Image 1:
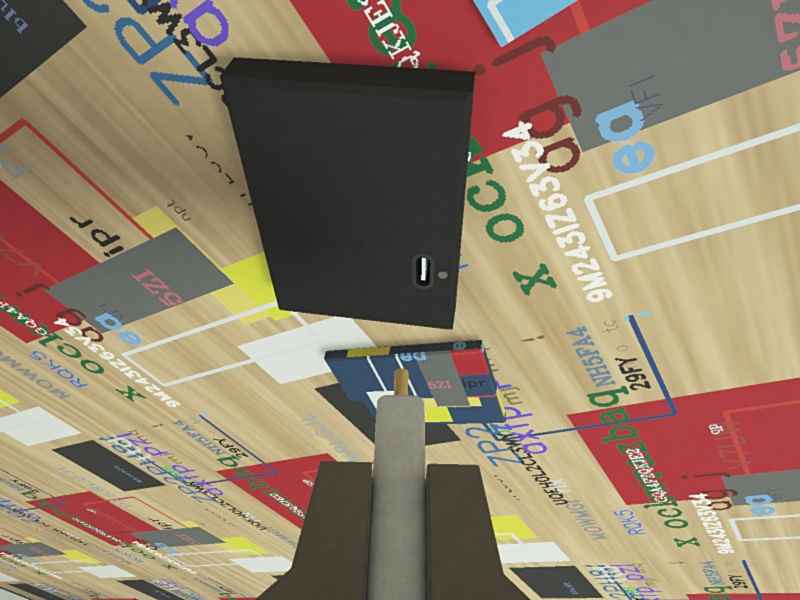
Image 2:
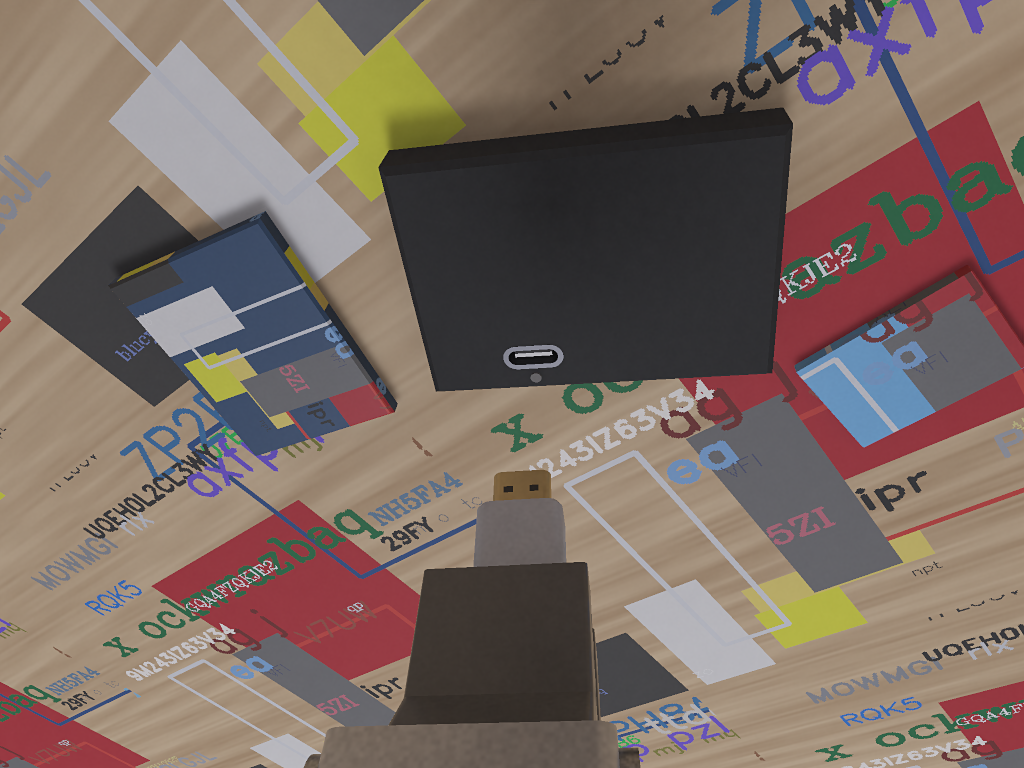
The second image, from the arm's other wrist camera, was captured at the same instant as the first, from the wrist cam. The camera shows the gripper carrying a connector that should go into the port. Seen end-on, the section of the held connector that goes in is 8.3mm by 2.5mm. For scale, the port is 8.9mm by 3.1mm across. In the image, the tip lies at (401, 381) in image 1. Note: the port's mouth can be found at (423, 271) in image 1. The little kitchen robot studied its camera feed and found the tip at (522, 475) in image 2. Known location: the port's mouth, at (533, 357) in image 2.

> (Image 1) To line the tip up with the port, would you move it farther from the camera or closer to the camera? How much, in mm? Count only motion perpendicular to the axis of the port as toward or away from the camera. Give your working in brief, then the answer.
Image 1: tip at (401, 381), port at (423, 271)
Image 2: tip at (522, 475), port at (533, 357)
Let g be the gap along the axis, d the offset away from image 1's camera, and s the offset to the right in image 1
s ≈ -0.1 mm
In image 1 it looks 20.5 mm out along the axis: 0.71 g + 0.71 d = 20.5
In image 2 it looks 0.6 mm across the axis (right is positive): -0.99 d + 0.1 s = 0.6
Solving: g = 29.5 mm, d = -0.6 mm
Final answer: Farther, 0.6 mm
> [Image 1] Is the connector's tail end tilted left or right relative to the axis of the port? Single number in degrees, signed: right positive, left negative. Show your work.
Tip at (401, 381)
30 mm back along its center line: (397, 543)
If it were straight, that would be at (369, 545)
The difference has a component of 27.6 px right
At about 6.73 px/mm, that's 27.6 / 6.73 = 4.1 mm
Its tail end leans asin(4.1 / 30) = 8° that way, so its tip points left
Final answer: +8
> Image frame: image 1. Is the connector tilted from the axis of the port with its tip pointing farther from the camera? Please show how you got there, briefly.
If it were straight, the connector would be seen about 56° from end-on
It's seen about 52° from end-on
Its tail end leans 56 - 52 = 4° closer to the camera, so its tip points farther from the camera
Final answer: Yes
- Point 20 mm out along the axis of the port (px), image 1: (409, 343)
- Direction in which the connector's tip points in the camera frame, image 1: [0.02, -0.71, 0.70]
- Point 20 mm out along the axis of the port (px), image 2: (523, 431)
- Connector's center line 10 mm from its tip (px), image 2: (521, 533)
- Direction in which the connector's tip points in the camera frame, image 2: [0.02, -0.71, 0.70]
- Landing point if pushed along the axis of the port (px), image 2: (536, 356)
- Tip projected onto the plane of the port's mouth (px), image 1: (423, 269)
